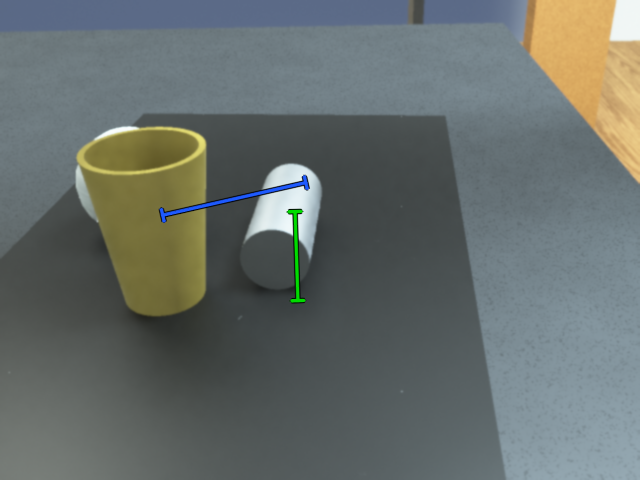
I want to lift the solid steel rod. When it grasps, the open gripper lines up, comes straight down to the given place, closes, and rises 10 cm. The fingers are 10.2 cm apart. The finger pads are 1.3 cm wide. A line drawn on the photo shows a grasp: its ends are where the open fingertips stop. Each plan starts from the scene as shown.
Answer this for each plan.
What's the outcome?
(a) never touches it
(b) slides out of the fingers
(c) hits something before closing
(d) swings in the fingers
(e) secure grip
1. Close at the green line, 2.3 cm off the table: c
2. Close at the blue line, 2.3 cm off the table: c
